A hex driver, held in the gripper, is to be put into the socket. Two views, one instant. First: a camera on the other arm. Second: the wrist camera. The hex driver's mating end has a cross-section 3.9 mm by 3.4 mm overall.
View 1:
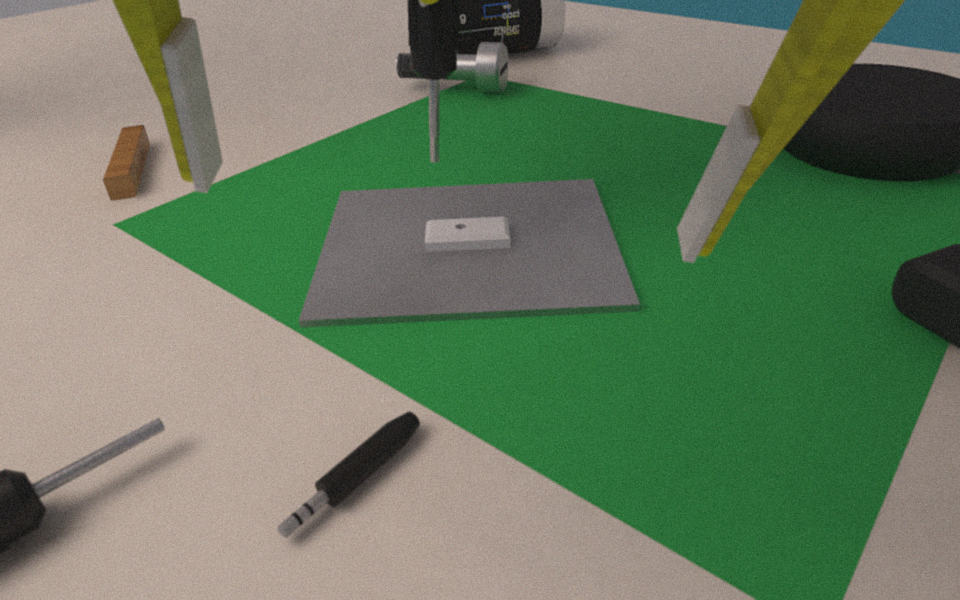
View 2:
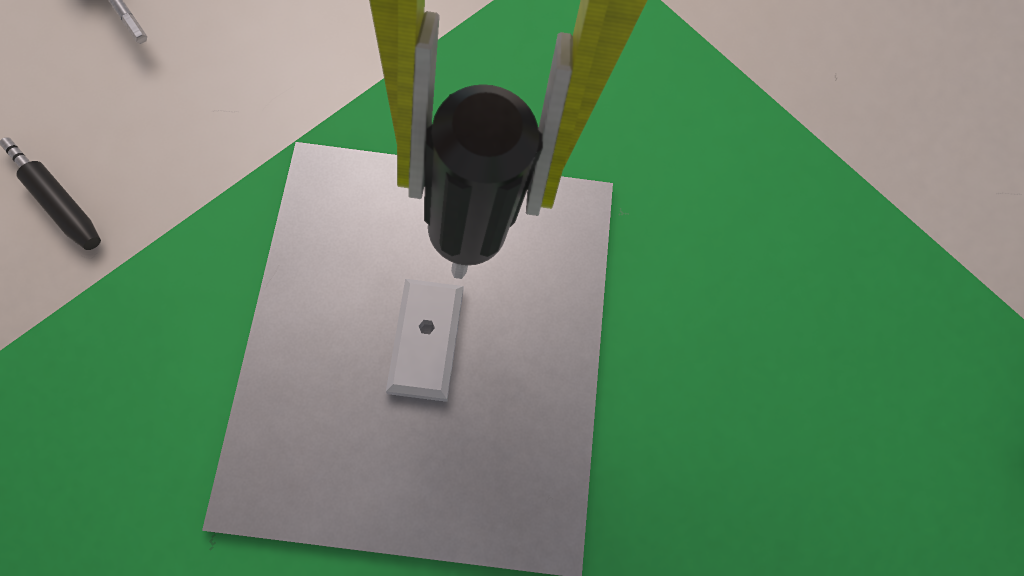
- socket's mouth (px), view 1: (460, 226)
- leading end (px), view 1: (434, 161)
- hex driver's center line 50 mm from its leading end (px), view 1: (433, 23)
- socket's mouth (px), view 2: (426, 327)
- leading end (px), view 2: (458, 272)
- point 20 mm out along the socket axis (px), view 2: (422, 305)
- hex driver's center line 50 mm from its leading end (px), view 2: (472, 201)
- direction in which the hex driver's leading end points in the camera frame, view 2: [-0.11, 0.26, 0.96]
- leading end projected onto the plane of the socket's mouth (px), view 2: (459, 302)
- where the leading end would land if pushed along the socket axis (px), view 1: (439, 217)
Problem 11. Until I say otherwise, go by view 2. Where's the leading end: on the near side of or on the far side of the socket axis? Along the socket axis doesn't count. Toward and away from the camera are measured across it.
far side
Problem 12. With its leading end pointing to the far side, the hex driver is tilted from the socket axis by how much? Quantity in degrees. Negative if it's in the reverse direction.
5
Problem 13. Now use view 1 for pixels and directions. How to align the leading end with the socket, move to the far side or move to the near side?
near side
